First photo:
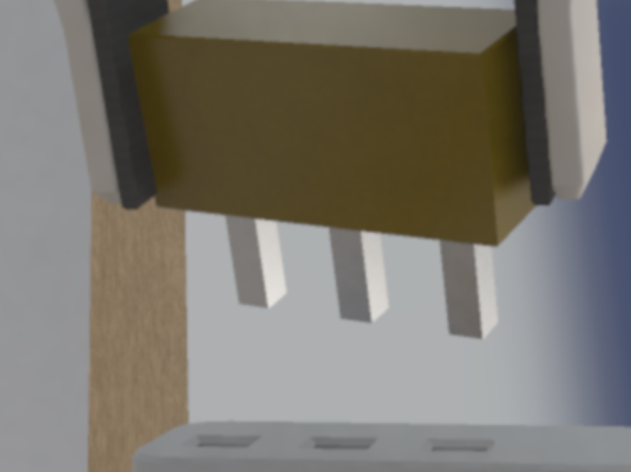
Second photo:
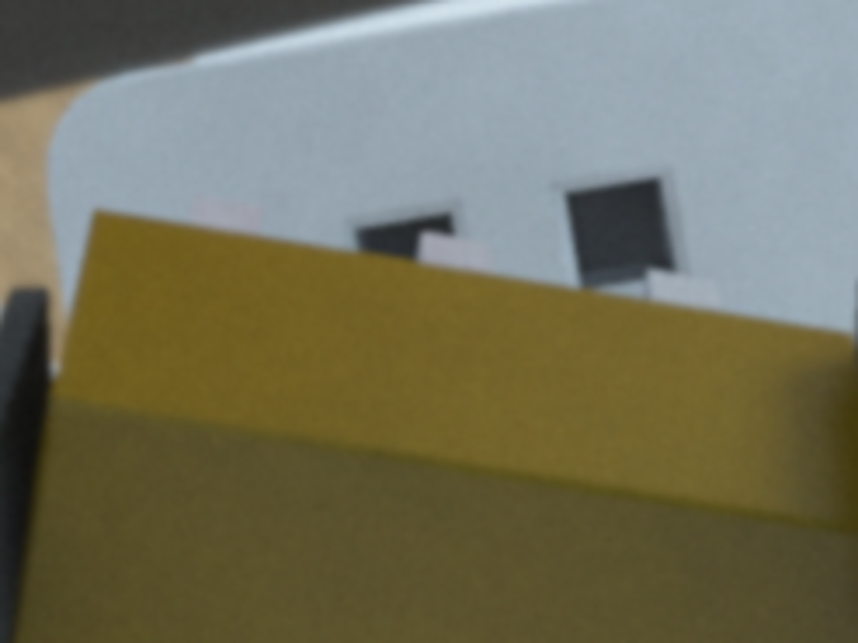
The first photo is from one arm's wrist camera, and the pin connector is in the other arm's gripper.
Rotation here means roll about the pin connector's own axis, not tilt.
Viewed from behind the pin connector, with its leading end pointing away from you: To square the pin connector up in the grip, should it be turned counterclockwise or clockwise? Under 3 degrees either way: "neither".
counterclockwise
